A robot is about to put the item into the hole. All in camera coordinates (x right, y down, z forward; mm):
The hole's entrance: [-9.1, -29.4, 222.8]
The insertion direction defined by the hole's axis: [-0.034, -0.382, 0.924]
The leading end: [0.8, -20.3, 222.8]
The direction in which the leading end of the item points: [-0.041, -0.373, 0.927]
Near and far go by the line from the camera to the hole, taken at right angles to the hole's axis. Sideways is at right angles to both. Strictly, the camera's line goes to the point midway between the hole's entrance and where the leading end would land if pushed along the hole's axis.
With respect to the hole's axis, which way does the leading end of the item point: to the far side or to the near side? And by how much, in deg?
0 degrees

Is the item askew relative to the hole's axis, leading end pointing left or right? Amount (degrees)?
0 degrees

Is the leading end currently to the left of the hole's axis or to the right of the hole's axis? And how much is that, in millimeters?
9.3 mm right

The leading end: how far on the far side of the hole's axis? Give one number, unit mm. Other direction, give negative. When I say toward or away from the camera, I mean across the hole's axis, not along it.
9.0
